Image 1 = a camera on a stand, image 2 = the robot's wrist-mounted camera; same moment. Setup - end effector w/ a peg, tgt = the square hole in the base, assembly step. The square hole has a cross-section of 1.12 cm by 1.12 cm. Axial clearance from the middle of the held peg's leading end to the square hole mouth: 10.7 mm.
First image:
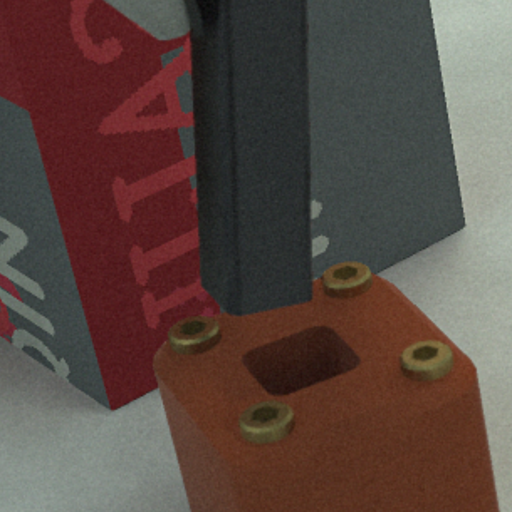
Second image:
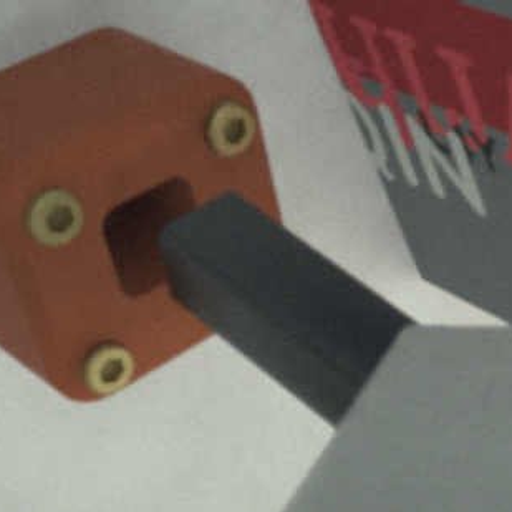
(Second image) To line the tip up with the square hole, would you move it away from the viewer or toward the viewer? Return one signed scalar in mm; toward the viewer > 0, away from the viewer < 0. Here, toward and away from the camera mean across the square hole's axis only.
-2.8
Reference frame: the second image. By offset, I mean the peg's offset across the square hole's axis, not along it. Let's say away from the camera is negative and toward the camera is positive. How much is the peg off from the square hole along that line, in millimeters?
+2.8 mm
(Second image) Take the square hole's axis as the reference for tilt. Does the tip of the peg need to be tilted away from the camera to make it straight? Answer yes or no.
yes
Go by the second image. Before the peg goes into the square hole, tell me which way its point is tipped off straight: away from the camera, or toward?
Toward
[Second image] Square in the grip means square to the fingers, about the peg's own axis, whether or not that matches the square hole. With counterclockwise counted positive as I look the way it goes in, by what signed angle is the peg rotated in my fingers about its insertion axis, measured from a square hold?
16°
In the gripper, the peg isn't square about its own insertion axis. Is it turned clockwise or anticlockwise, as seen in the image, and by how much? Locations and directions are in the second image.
anticlockwise, 16°
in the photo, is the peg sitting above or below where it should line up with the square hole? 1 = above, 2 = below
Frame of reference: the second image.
1
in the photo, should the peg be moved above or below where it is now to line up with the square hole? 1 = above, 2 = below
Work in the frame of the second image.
2
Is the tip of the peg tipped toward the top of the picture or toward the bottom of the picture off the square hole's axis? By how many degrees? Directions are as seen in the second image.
up, 6°
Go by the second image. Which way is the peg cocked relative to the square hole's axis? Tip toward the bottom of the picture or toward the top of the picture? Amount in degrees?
up, 6°
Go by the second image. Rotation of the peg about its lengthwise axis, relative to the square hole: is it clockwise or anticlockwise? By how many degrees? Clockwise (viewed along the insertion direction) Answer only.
anticlockwise, 2°
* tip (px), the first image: (256,290)
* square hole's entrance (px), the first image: (300,360)
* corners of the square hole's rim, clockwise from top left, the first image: (235,355), (326,321), (366,364), (273,400)
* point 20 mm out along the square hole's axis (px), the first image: (267,206)
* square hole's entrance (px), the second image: (156,237)
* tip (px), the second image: (204,246)
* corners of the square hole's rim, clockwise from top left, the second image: (97,215), (186,169), (210,258), (126,305)
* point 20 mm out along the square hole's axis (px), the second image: (269,303)
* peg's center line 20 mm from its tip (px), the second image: (335,345)
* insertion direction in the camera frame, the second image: [-0.70, -0.40, 0.60]
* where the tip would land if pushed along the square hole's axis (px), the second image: (145,212)
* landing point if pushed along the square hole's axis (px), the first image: (274,371)
